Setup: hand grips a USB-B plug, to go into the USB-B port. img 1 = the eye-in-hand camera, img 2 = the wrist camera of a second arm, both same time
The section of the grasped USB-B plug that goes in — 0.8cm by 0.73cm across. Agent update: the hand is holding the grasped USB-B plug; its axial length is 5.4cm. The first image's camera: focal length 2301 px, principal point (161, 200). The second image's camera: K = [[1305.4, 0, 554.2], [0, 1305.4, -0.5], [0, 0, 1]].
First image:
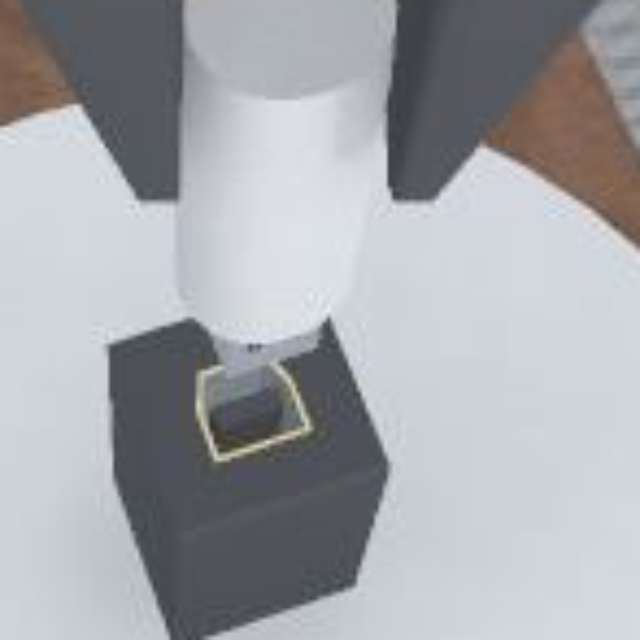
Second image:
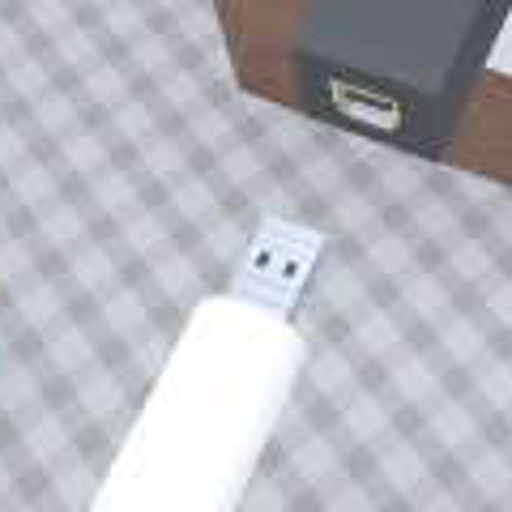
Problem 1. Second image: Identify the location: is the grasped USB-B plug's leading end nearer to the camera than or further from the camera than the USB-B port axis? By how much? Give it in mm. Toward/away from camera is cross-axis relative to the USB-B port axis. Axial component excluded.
further, 0.1 mm
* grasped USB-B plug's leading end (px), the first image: (256, 325)
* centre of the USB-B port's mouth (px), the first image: (247, 404)
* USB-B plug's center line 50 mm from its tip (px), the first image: (287, 41)
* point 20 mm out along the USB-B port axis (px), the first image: (257, 323)
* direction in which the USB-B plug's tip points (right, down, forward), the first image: [0.00, 0.41, 0.91]
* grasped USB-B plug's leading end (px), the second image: (300, 234)
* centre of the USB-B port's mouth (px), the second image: (365, 107)
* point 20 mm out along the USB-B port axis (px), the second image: (298, 239)
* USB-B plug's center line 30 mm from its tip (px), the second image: (183, 468)
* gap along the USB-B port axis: 19.2 mm
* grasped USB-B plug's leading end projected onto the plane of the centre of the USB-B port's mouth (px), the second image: (365, 107)
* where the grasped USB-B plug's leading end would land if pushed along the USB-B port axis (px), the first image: (247, 402)
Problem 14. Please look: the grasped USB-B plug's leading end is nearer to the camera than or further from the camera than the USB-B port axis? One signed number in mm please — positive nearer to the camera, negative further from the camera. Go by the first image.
-0.1
